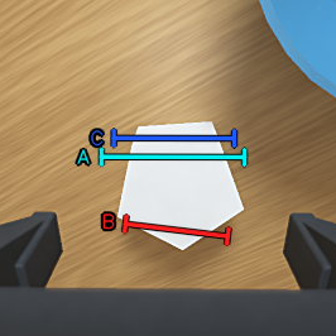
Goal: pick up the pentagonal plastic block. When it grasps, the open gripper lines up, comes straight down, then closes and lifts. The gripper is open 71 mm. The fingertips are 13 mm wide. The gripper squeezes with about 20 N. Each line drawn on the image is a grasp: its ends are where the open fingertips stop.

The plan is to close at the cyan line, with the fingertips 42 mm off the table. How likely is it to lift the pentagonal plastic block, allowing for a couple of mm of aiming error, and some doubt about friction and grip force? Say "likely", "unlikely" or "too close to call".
unlikely
